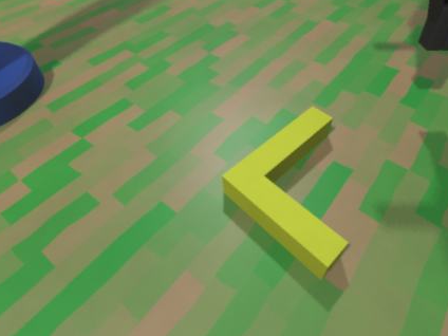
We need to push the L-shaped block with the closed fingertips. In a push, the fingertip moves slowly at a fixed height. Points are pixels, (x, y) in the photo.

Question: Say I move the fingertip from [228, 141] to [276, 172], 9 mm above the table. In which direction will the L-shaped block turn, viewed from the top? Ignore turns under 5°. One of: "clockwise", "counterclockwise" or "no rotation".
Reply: no rotation
